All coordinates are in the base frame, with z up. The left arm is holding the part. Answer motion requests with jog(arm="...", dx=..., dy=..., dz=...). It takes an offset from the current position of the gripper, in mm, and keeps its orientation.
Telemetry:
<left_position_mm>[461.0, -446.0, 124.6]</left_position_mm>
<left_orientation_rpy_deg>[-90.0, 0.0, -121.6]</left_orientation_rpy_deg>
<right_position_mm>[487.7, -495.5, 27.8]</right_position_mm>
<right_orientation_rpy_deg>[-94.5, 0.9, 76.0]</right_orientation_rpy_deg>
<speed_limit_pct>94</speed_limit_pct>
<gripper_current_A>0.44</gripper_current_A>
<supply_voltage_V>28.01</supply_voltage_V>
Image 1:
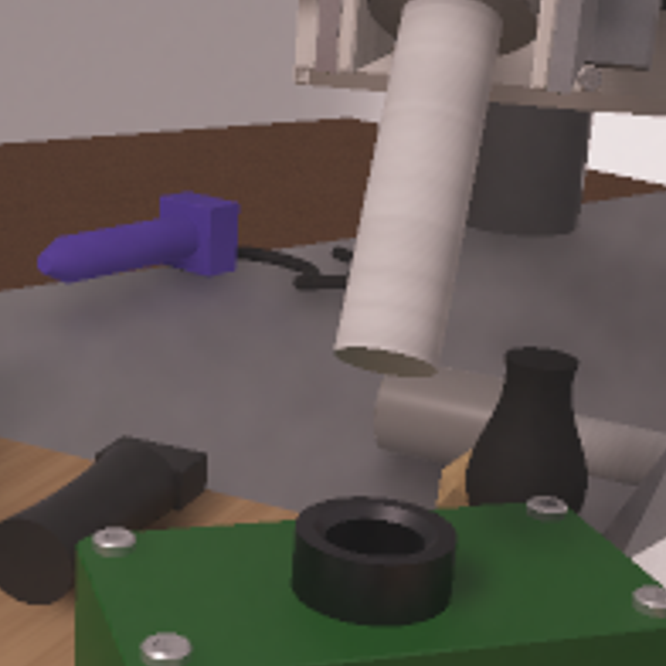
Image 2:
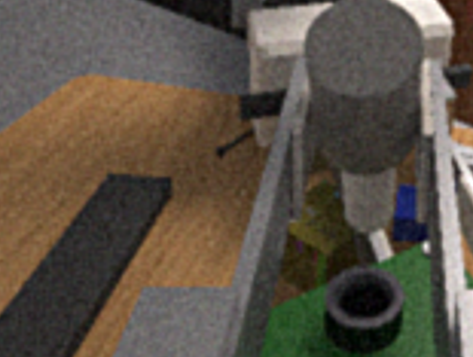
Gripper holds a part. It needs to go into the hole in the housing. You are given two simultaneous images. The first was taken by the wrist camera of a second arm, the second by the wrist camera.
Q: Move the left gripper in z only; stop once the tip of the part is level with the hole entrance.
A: jog(arm="left", dx=0.0, dy=0.0, dz=-26.5)

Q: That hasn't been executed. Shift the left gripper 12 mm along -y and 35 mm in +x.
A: jog(arm="left", dx=35.0, dy=-12.0, dz=0.0)
